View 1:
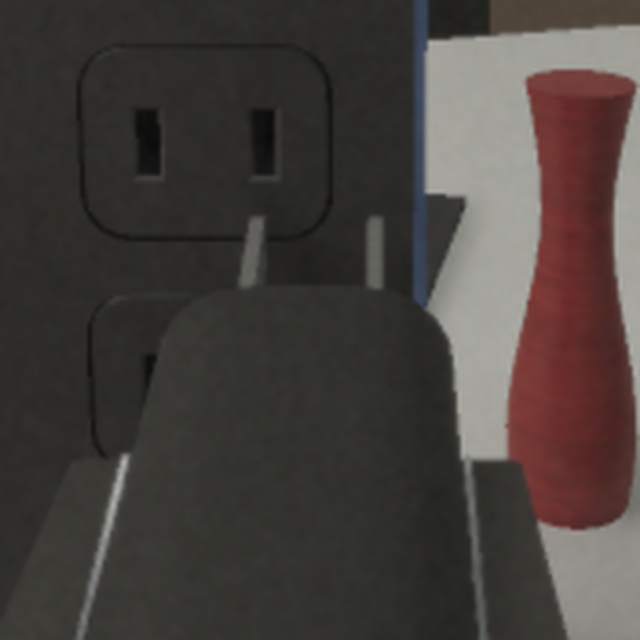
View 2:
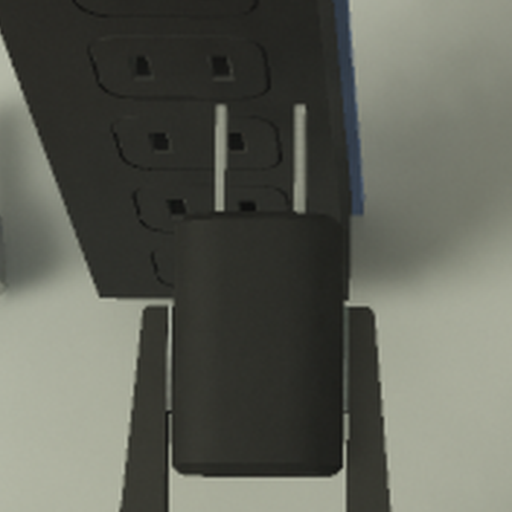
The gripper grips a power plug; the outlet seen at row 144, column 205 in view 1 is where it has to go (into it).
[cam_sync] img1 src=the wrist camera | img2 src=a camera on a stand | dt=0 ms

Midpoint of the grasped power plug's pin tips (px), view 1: (317, 239)
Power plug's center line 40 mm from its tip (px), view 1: (291, 552)
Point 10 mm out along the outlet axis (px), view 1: (190, 174)
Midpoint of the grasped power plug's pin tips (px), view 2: (262, 107)
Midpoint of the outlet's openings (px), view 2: (180, 68)
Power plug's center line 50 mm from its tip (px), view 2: (258, 414)
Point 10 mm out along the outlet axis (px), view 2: (177, 125)
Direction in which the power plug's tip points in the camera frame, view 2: [0.01, -1.00, 0.09]
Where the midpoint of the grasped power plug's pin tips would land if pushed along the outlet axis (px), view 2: (262, 97)
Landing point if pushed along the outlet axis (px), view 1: (318, 233)
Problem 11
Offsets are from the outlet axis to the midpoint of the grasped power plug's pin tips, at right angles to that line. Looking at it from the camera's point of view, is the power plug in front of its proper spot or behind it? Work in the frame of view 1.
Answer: behind
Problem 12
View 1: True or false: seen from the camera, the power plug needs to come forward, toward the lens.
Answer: True
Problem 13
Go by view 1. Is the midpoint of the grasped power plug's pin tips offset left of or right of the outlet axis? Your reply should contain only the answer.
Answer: Right
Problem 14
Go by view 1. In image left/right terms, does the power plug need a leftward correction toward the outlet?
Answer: Yes
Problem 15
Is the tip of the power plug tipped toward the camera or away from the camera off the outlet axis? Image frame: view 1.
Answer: Toward
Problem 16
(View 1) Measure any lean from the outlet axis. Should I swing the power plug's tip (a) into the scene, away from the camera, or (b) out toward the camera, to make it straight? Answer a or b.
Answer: a
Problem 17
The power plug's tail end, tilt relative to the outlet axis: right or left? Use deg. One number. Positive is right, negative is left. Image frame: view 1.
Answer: 4.1
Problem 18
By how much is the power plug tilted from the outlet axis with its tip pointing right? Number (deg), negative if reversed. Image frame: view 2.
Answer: -1.6
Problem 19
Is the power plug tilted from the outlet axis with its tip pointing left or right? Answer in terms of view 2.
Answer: Left
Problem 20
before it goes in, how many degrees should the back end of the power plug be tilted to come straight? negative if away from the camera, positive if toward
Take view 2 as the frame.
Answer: +14.1°
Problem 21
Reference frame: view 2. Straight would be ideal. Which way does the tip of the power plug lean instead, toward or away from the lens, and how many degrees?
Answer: Toward the lens, 14.1°
